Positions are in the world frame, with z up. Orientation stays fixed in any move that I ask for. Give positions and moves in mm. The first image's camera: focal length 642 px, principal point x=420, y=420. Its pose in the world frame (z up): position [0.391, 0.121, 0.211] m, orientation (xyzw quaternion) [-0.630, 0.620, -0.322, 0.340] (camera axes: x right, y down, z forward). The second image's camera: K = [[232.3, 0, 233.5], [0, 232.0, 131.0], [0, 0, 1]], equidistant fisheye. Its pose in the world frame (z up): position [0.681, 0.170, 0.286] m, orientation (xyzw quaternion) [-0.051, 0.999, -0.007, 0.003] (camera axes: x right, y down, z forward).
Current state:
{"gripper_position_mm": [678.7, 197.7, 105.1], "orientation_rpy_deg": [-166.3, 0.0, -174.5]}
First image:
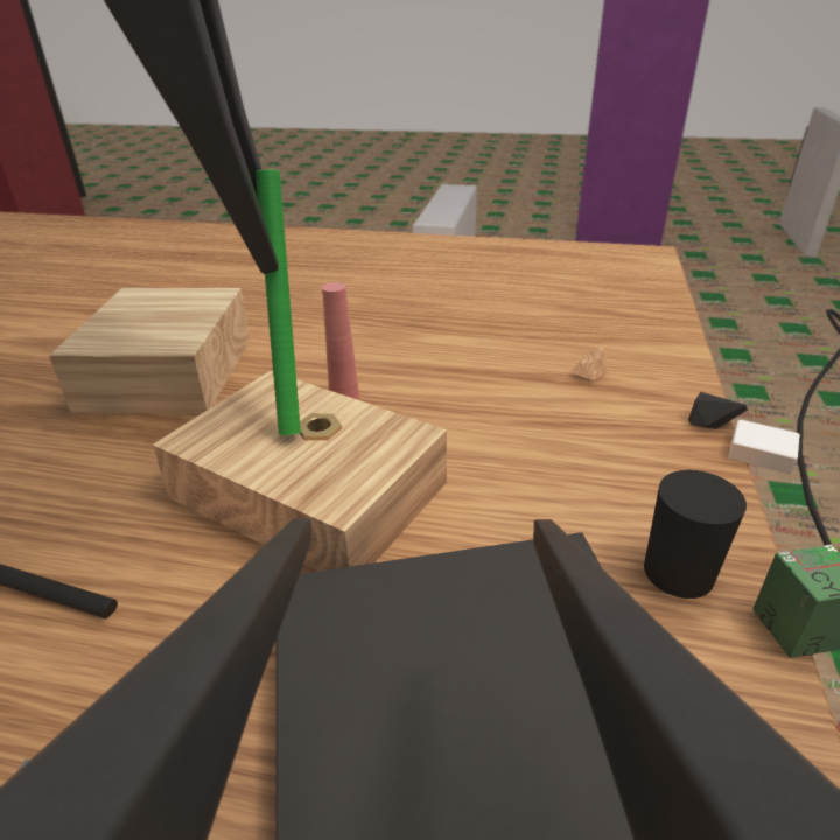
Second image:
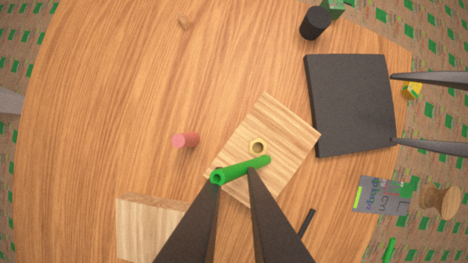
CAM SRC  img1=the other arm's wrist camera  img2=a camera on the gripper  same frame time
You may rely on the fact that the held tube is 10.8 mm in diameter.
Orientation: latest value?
[-166.3, 0.0, -174.5]
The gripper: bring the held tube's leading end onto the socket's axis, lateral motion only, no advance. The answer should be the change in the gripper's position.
[10.6, -12.3, 0.0]
